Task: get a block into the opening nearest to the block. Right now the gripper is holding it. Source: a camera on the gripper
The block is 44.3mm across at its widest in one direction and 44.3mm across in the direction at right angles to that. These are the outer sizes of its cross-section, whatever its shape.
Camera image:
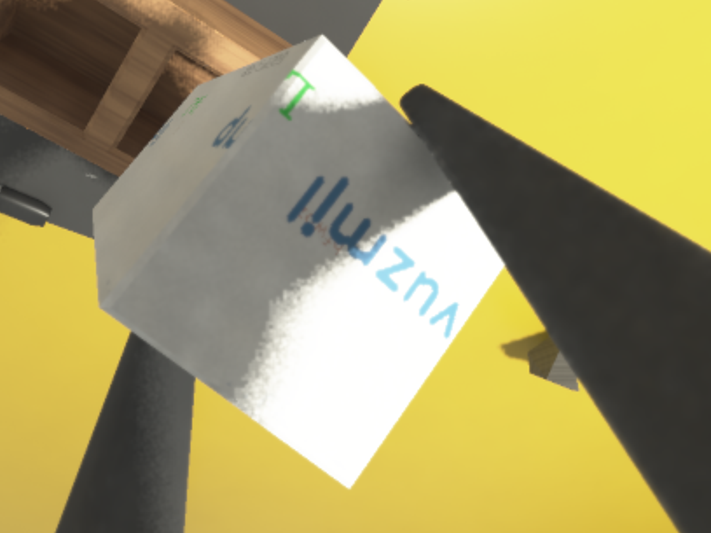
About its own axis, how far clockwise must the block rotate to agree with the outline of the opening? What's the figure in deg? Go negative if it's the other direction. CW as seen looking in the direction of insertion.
-11
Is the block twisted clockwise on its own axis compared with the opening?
yes
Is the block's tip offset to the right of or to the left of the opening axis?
right
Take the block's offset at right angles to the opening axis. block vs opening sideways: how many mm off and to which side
4.7 mm, right
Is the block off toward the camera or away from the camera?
toward the camera
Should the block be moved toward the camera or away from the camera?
away from the camera
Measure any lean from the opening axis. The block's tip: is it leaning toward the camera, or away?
away
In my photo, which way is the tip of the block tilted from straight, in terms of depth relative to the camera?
Away from the camera
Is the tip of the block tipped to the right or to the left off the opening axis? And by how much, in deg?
left, 13°
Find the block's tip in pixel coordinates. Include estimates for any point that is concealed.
(205, 196)
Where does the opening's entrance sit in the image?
(198, 136)
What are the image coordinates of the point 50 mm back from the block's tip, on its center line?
(267, 230)
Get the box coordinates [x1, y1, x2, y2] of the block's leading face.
[97, 90, 301, 299]
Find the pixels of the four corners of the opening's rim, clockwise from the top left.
(175, 51), (287, 120), (218, 207), (114, 151)
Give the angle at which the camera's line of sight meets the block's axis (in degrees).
15°
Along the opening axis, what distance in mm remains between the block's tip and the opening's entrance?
41.7 mm
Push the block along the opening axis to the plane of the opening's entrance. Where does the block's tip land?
(212, 128)
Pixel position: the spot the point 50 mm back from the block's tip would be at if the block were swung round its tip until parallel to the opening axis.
(187, 343)
